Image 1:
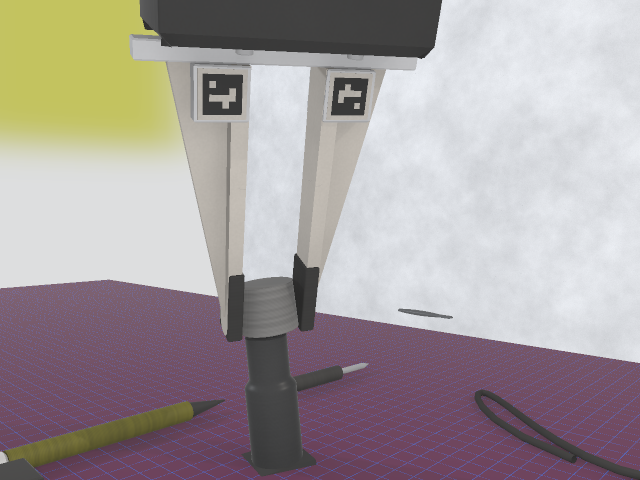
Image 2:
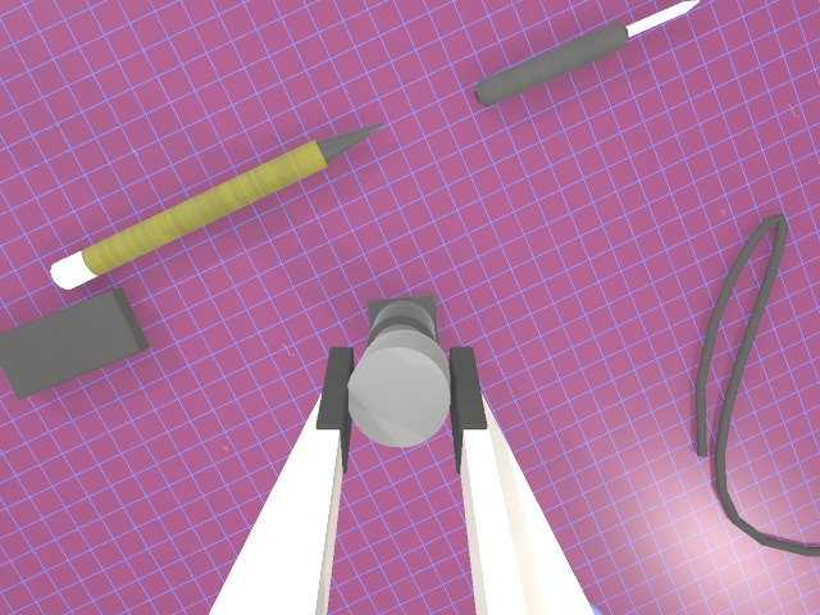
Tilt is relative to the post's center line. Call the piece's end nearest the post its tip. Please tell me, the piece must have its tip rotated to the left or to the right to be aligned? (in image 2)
To the left.
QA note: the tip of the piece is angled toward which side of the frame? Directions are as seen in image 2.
Right
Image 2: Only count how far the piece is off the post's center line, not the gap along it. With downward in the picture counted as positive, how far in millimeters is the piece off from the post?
+1 mm
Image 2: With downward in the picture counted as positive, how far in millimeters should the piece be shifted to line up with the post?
-1 mm
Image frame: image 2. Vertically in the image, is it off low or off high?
Low
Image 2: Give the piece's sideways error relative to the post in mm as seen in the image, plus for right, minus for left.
+2 mm
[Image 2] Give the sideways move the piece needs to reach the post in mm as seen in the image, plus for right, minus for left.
-2 mm
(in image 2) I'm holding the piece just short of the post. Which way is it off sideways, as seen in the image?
Right.
